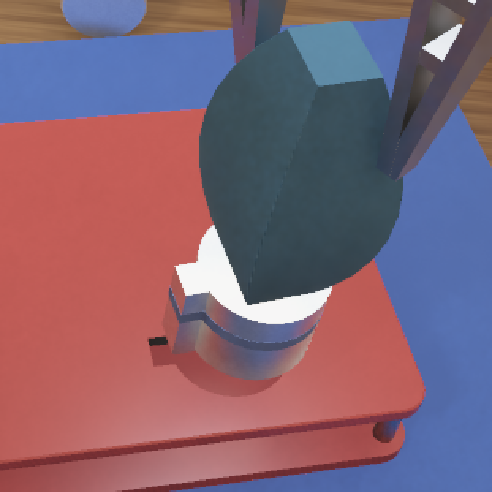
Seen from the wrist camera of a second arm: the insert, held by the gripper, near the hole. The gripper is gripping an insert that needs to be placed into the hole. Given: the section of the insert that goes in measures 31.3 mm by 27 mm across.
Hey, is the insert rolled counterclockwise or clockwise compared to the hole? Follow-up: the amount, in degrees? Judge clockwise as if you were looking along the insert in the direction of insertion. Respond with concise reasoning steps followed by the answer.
Across its leading end, its midline runs from [179, 339] to [310, 312]
Matched to the hole, that would run from [177, 332] to [313, 319]
So it's rolled about 6° counterclockwise
Answer: 6 degrees counterclockwise
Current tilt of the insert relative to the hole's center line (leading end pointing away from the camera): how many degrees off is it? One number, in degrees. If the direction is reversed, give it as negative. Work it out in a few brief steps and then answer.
Leading end at [246, 325]
50 mm back along its center line: [294, 175]
If it were straight, that would be at [284, 165]
The difference has a component of 7.3 px closer to the camera
At about 4.0 px/mm, that's 7.3 / 4.0 = 1.8 mm
Its upper end leans asin(1.8 / 50) = 2° that way, so its leading end points farther from the camera
Answer: +2
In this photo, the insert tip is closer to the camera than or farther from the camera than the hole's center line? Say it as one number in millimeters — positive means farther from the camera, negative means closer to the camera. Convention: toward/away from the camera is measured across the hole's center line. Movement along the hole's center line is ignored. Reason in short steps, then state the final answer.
Leading end at [246, 325], hole at [229, 343]
Gap along the axis ≈ 17.8 mm
Pushed straight in, it lands at [234, 372]
Its miss has a component of 26.8 px closer to the camera
Scale that way ≈ 3.74 px/mm
Offset = 26.8 / 3.74 = 7.2 mm
Answer: -7.2
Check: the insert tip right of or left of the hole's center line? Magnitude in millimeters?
2.7 mm right
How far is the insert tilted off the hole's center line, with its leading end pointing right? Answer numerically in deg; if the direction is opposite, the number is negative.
-2
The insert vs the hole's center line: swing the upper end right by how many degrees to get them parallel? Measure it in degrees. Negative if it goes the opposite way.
-2
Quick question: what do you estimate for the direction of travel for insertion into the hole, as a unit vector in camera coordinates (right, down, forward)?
[-0.07, 0.71, 0.70]
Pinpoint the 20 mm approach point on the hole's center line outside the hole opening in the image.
[241, 290]
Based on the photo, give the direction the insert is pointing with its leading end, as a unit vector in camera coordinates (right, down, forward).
[-0.10, 0.67, 0.73]
